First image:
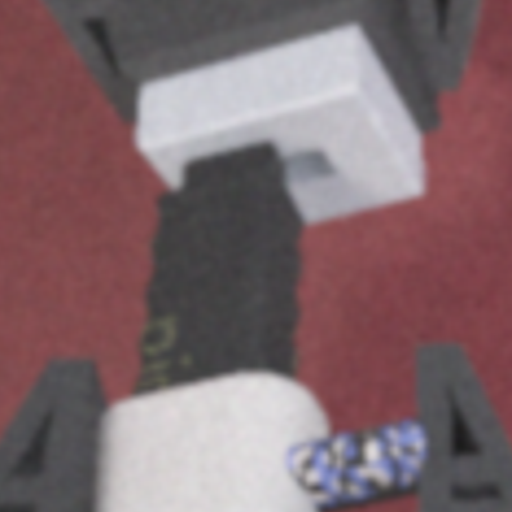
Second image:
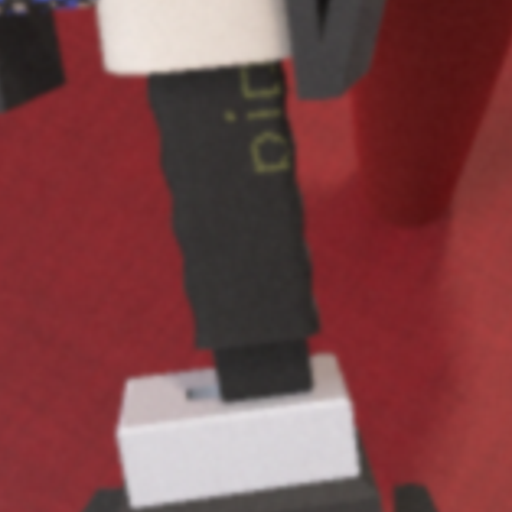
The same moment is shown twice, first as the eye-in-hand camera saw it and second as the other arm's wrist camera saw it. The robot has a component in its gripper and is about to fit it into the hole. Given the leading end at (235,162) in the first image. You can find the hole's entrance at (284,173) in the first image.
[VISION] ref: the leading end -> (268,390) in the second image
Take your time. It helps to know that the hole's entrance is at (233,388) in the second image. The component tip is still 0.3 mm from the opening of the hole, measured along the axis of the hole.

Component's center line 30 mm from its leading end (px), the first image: (211,464)
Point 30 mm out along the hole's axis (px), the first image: (280,495)
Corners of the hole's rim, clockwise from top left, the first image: (229,172), (321,147), (338,173), (247,198)
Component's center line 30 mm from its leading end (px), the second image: (207,14)
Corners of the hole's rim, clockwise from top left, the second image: (185,388), (279,376), (281,388), (185,401)
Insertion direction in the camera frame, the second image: [0.08, 0.93, 0.37]
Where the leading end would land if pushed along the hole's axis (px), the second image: (268,394)
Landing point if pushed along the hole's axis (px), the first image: (235,159)
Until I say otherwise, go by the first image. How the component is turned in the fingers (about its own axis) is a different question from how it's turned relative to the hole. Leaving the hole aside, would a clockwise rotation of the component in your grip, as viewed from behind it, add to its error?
No
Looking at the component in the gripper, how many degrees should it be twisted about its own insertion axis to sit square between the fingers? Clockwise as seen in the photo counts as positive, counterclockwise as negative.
15.4°
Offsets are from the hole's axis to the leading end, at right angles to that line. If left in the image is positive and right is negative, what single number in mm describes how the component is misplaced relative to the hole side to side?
+4 mm
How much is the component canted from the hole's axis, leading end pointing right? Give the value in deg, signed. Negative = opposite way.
1.7
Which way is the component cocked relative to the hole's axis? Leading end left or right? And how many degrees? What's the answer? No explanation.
Right, 1.7°
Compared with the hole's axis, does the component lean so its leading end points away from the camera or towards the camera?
Away
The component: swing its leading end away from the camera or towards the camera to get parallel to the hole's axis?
Towards
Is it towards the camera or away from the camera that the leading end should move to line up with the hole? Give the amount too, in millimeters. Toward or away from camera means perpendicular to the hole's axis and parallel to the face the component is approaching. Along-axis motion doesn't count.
Away, 1 mm
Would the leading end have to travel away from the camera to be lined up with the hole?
Yes
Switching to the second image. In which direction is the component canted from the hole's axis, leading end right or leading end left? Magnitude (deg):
Right, 1.0°
